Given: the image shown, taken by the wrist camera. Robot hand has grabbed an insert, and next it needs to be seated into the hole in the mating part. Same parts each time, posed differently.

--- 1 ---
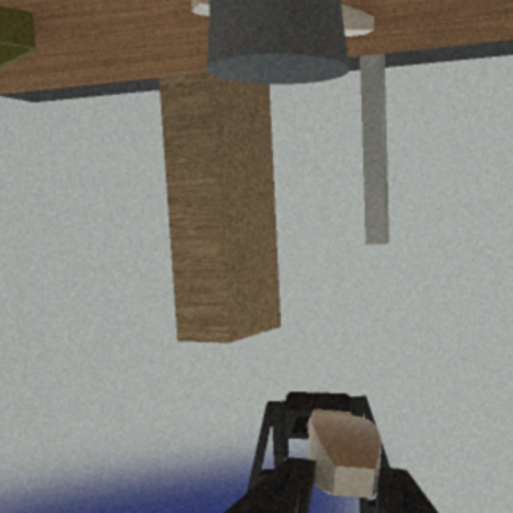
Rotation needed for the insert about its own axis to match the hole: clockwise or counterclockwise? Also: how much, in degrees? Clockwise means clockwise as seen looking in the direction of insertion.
Counterclockwise, 4°
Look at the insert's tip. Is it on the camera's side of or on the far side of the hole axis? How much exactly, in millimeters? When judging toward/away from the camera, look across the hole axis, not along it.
Camera's side, 4 mm
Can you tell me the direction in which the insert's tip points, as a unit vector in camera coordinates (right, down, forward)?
[-0.14, -0.04, 0.99]

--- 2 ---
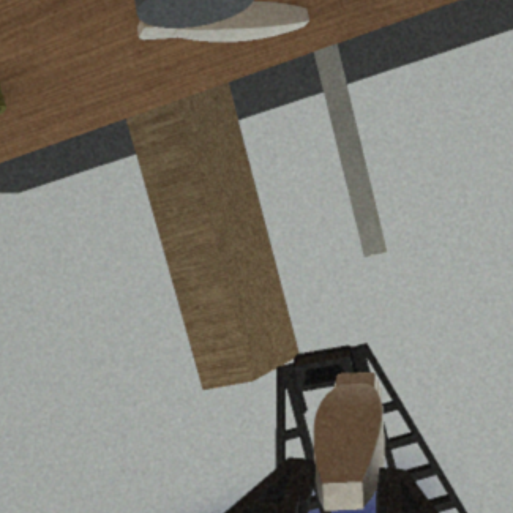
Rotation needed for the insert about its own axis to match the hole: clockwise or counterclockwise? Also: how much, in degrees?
Counterclockwise, 7°
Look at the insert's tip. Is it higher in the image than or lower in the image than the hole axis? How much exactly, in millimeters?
Higher, 3 mm
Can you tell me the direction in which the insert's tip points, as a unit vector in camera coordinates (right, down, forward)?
[-0.01, -0.23, 0.97]

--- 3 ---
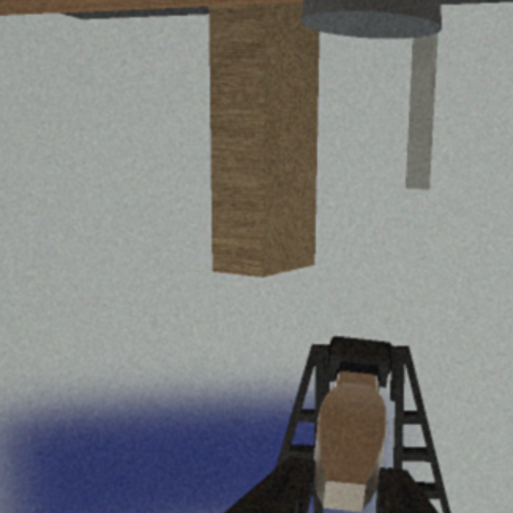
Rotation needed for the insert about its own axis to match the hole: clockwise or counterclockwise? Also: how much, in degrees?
0°
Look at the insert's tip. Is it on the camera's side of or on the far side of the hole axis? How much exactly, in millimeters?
0 mm
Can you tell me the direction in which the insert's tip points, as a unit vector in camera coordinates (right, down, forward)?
[-0.01, -0.23, 0.97]

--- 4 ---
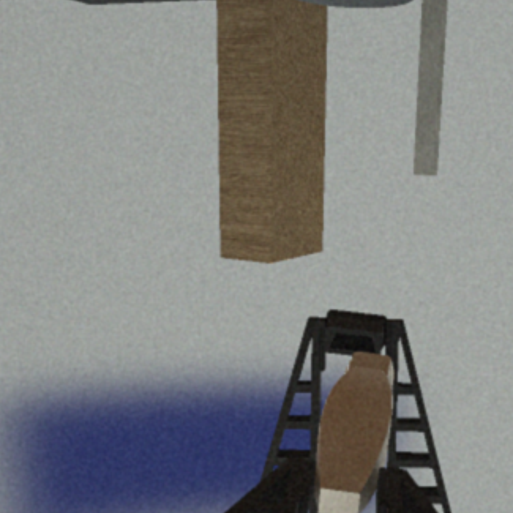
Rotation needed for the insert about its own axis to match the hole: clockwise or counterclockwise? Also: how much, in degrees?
0°
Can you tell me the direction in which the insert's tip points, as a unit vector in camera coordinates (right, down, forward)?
[0.06, -0.32, 0.94]

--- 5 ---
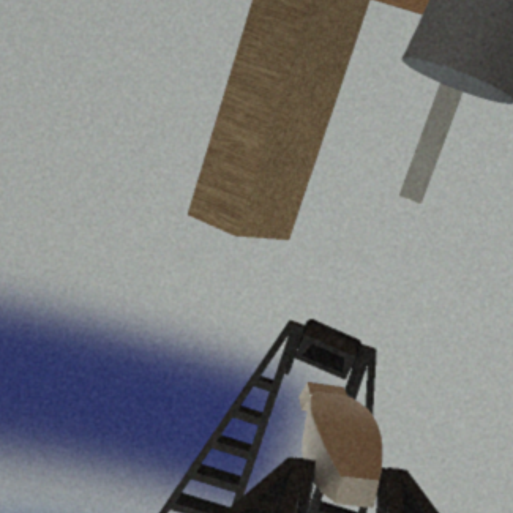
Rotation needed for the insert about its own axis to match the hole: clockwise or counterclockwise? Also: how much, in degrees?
Clockwise, 14°
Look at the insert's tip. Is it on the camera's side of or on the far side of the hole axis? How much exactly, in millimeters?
Far side, 4 mm
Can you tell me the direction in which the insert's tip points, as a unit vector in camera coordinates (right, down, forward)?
[-0.18, -0.18, 0.97]

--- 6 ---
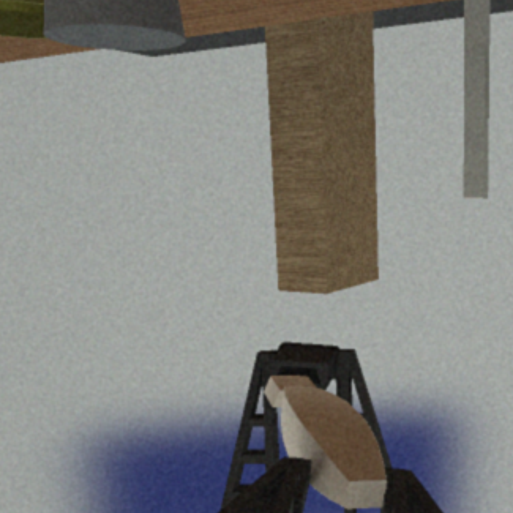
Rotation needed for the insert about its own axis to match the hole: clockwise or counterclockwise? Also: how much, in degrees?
Counterclockwise, 4°
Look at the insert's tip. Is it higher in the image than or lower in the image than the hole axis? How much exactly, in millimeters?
Higher, 3 mm
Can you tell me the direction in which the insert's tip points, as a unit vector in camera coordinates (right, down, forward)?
[-0.33, -0.22, 0.92]

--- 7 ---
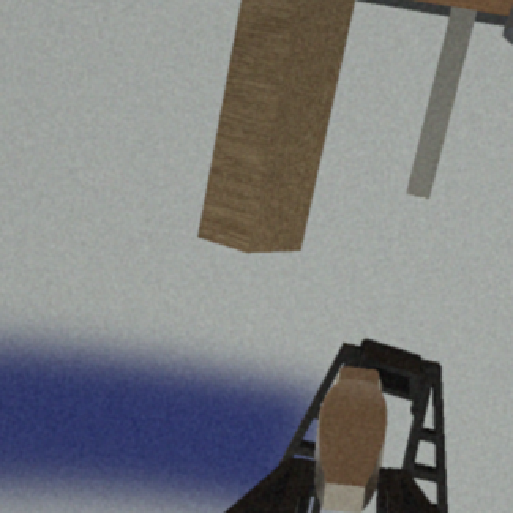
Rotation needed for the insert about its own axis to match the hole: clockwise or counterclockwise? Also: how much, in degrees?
Clockwise, 11°
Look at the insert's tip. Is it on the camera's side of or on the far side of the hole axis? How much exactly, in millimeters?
Camera's side, 2 mm
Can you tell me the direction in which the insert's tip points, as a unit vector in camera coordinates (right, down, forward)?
[0.00, -0.25, 0.97]

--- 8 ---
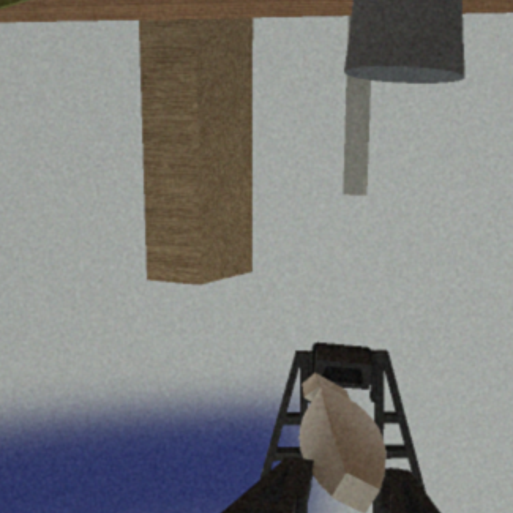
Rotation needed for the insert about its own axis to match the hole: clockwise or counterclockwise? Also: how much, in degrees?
Counterclockwise, 25°
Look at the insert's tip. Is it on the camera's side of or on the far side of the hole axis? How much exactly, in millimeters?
Camera's side, 4 mm
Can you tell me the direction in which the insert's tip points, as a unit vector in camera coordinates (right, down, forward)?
[-0.16, -0.19, 0.97]
